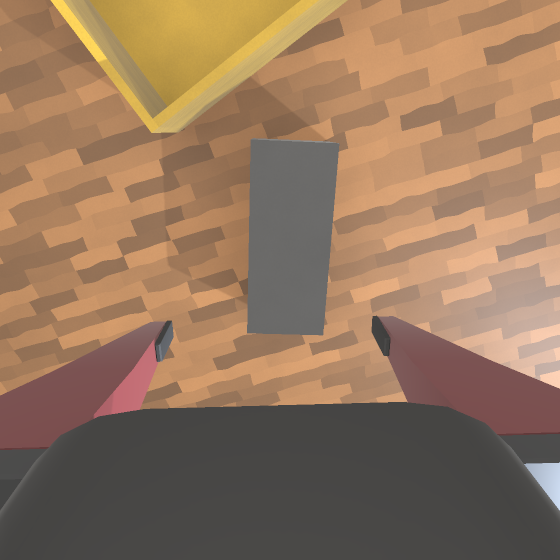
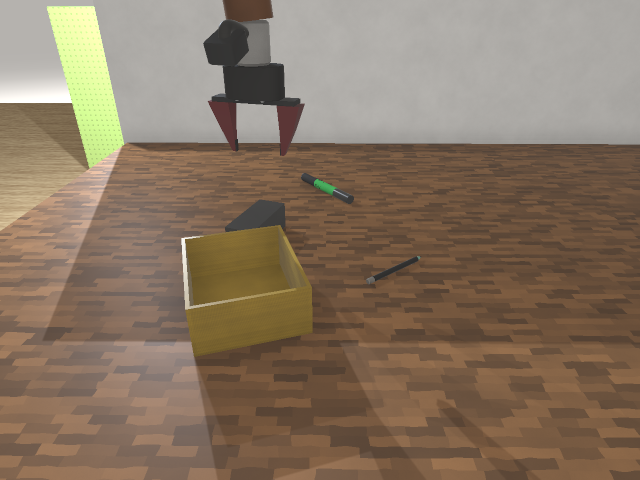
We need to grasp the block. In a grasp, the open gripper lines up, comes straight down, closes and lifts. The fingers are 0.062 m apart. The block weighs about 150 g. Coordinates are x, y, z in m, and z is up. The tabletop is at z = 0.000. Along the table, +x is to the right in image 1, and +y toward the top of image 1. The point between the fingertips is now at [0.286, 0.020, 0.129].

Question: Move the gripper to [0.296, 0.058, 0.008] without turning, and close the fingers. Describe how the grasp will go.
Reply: It's held firmly, and lifts cleanly.

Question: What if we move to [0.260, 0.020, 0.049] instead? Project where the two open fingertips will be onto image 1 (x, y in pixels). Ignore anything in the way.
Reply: [153, 256] and [280, 254]

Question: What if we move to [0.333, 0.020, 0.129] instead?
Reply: [321, 326] and [517, 322]
